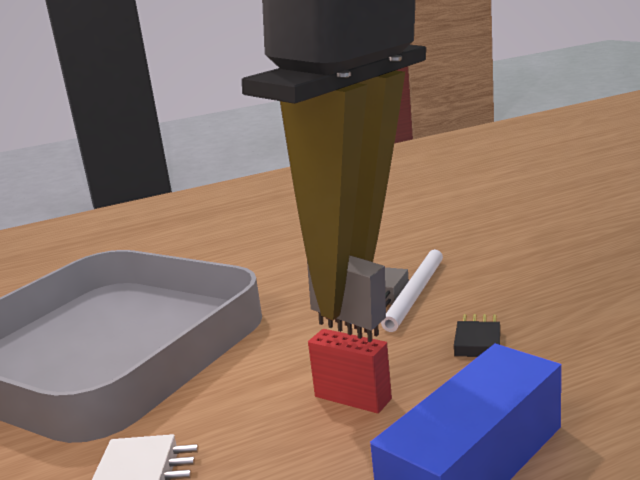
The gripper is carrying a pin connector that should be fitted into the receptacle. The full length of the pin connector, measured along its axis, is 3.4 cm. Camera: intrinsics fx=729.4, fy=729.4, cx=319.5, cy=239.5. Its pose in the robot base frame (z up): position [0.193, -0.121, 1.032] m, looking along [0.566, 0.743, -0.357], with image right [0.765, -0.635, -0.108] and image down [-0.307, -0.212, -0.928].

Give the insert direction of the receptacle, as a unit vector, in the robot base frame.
[0.00, 0.00, -1.00]
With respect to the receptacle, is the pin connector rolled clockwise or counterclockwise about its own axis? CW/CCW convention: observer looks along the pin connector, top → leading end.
Clockwise
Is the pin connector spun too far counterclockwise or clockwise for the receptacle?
Clockwise
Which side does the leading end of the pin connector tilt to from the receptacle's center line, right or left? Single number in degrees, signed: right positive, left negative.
-3
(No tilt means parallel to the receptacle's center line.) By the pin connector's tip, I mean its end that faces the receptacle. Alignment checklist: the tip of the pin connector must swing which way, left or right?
right
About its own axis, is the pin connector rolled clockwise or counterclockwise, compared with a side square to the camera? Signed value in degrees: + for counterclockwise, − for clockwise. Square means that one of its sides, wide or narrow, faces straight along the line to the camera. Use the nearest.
-36
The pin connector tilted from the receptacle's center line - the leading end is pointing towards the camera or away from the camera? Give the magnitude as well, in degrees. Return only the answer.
Away, 6°
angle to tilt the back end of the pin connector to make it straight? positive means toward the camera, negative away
-6°
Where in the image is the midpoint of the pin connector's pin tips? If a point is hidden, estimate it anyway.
[348, 329]
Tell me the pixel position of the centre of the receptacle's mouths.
[346, 341]
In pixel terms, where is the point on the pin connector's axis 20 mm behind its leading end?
[346, 290]
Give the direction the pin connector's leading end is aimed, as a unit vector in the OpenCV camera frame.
[0.06, 0.89, 0.46]
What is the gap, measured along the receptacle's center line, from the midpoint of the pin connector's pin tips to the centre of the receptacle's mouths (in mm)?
6.4 mm
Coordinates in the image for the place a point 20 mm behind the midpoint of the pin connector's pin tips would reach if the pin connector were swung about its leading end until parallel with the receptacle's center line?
[344, 287]
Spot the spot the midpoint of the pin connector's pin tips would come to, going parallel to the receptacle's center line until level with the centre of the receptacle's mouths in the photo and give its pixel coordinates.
[349, 342]
